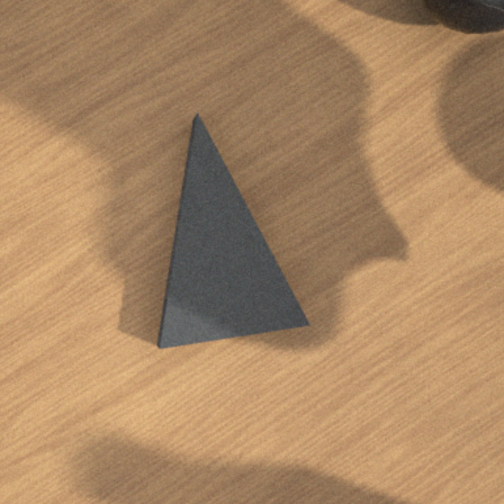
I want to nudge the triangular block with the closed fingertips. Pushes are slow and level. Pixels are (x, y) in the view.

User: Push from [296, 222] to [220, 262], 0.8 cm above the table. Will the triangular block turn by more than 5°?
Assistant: No.
